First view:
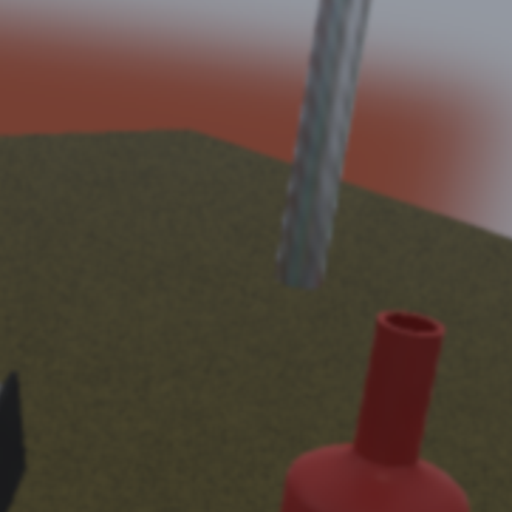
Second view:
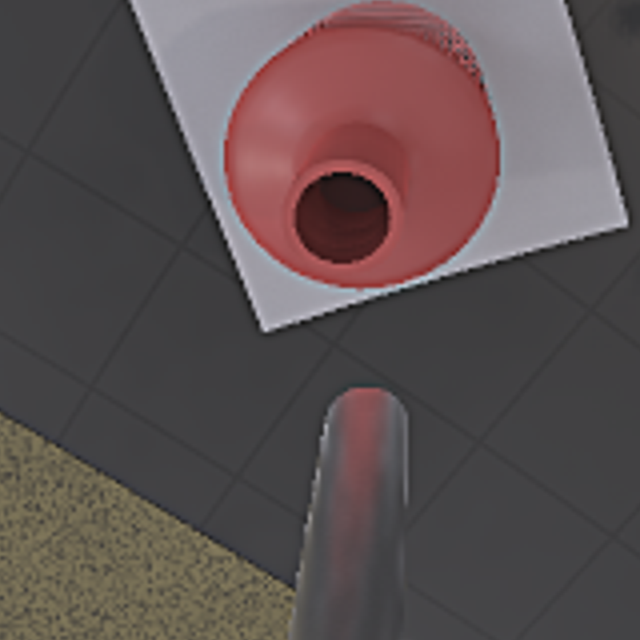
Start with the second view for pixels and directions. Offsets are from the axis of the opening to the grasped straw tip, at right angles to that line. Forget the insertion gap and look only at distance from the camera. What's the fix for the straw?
Move it toward the camera.
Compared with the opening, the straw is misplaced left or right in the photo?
Right
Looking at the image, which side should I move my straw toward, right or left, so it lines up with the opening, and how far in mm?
Left, 8 mm
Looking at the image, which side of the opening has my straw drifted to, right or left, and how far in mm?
Right, 8 mm
